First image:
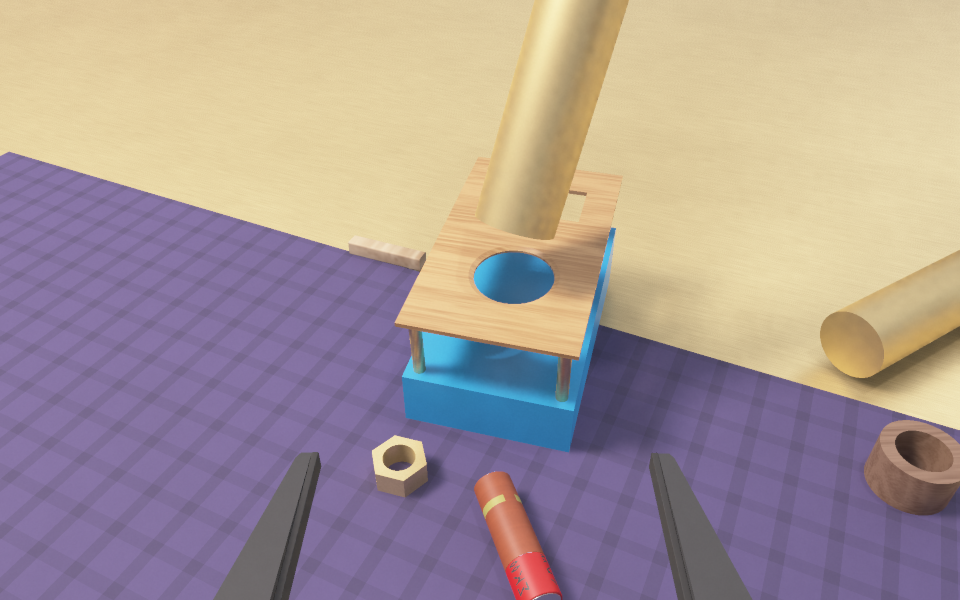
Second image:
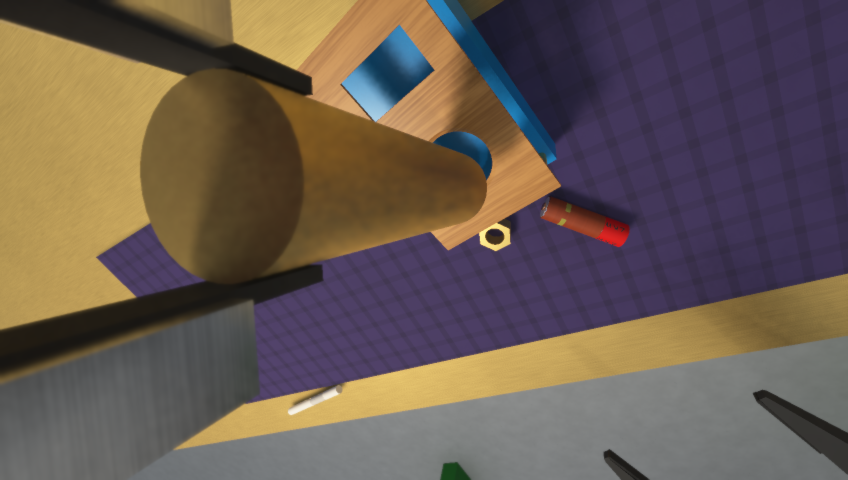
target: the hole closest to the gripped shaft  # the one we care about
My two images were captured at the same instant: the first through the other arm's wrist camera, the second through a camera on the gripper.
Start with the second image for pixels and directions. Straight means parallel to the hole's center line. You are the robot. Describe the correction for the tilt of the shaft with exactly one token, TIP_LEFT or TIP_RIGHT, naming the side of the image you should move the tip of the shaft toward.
TIP_LEFT
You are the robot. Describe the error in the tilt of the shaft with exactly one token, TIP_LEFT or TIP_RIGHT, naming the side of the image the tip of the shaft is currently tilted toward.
TIP_RIGHT
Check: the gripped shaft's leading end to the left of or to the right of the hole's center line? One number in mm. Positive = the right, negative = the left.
0.0
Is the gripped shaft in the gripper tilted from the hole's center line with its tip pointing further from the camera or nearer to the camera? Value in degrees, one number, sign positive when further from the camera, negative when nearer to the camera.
26
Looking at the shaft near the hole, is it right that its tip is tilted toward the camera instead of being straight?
No
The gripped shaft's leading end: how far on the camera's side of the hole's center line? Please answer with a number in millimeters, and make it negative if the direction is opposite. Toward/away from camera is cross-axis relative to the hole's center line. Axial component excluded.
0.0
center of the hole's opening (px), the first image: (514, 274)
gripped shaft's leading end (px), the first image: (514, 225)
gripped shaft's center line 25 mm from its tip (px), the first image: (534, 159)
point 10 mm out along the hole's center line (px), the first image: (514, 254)
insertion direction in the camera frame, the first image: [0.02, 0.73, 0.68]
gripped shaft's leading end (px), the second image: (451, 188)
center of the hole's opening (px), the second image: (458, 164)
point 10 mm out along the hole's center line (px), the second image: (455, 174)
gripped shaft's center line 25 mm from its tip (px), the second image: (432, 188)
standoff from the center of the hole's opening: 24.0 mm
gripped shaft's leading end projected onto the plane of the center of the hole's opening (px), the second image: (458, 164)
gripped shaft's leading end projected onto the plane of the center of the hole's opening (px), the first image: (514, 274)
